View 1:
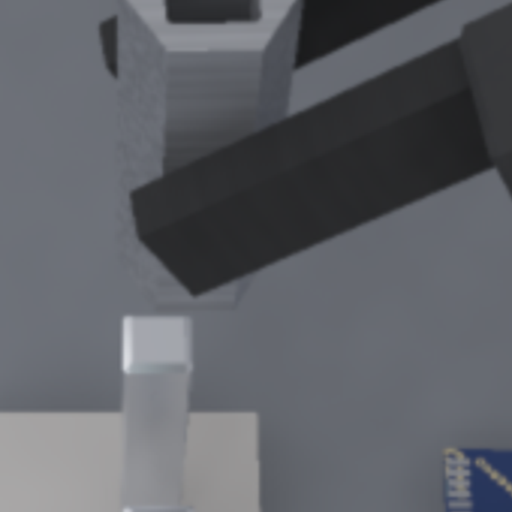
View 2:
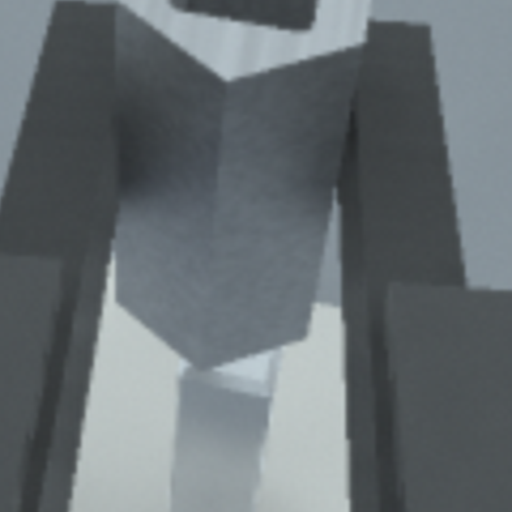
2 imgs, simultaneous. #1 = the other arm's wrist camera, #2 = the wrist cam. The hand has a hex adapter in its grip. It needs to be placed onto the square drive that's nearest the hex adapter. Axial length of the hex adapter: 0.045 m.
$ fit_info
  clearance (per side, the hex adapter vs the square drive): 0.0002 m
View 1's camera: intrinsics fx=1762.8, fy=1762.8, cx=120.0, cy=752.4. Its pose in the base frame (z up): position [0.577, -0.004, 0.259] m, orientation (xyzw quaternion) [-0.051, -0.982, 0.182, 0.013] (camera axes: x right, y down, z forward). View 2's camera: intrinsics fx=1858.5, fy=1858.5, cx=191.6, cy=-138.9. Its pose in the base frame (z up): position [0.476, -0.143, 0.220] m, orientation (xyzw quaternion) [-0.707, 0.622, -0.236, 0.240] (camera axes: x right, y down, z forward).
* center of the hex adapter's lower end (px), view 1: (191, 258)
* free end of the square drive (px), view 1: (157, 340)
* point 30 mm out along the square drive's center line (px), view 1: (164, 199)
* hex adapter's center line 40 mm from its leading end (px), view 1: (208, 25)
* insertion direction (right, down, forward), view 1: [-0.01, 0.36, 0.93]
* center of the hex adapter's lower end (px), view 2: (220, 270)
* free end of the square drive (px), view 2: (234, 338)
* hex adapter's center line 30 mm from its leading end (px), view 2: (239, 85)
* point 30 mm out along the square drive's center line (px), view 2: (253, 183)
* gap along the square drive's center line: 20.5 mm
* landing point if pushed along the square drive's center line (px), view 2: (210, 370)
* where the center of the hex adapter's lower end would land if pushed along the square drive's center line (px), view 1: (185, 350)
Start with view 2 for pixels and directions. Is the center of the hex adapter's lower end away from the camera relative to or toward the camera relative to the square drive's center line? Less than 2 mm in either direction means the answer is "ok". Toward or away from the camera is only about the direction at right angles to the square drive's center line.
toward
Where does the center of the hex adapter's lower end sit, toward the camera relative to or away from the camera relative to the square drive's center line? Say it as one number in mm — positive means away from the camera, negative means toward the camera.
-3.6
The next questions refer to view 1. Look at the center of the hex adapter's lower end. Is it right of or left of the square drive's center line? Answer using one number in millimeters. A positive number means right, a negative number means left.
+3.9
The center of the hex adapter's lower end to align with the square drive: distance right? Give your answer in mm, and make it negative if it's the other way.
-3.9
